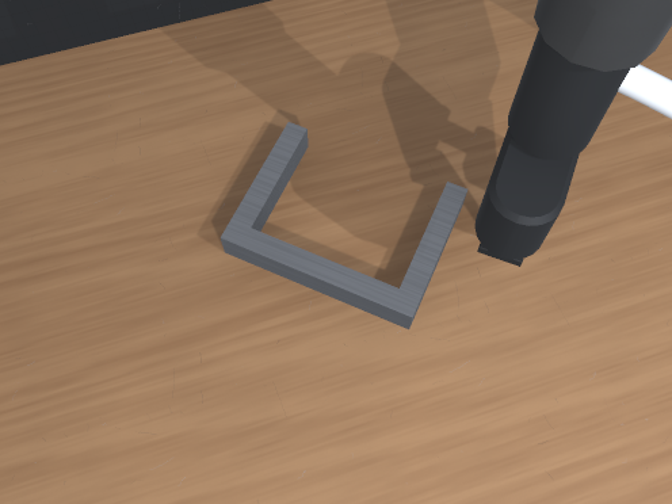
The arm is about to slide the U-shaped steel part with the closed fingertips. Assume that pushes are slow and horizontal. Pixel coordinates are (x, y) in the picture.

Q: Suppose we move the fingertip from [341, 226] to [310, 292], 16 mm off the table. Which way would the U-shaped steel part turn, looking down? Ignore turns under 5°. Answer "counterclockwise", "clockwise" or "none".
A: none
